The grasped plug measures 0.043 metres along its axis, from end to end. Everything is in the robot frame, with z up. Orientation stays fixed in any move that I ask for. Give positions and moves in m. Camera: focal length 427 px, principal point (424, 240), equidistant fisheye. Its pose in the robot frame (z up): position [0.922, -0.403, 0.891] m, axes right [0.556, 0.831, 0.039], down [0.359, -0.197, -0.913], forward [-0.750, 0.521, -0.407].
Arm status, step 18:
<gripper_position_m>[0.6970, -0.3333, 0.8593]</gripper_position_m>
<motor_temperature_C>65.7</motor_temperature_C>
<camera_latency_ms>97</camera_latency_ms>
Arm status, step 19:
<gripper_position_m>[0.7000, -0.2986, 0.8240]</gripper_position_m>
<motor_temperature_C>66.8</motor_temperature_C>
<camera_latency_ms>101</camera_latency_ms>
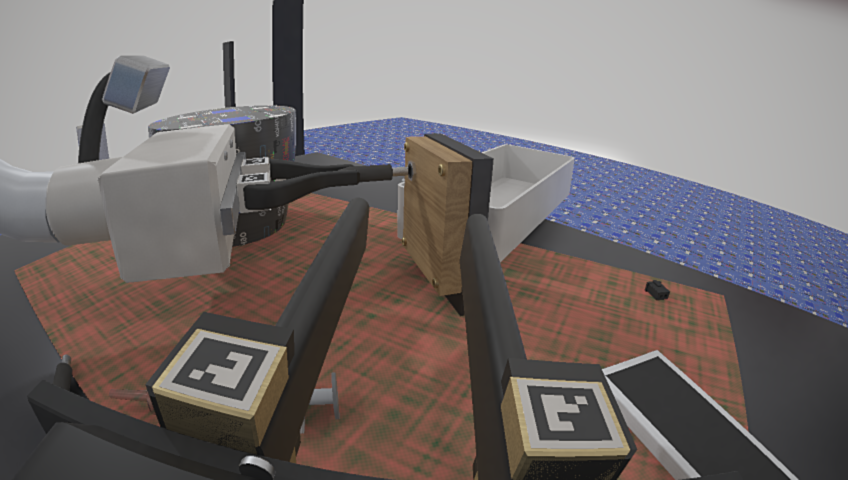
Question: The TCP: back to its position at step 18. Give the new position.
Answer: [0.6970, -0.3333, 0.8593]

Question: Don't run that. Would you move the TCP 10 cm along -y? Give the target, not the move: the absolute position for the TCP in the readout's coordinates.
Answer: [0.7000, -0.3986, 0.8240]
